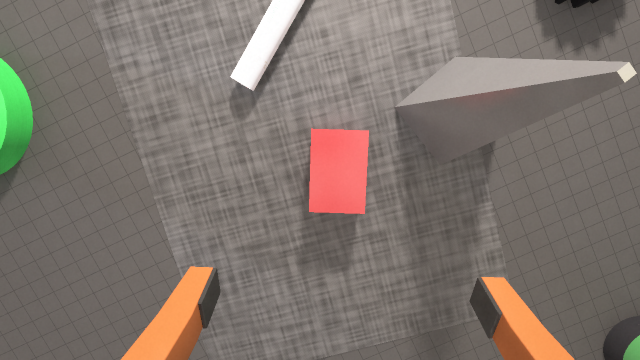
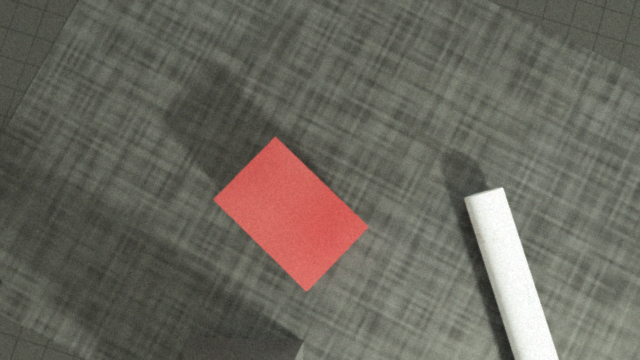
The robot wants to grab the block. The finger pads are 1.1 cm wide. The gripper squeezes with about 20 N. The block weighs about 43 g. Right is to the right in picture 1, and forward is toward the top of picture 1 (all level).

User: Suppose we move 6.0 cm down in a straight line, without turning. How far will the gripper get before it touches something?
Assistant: All the way
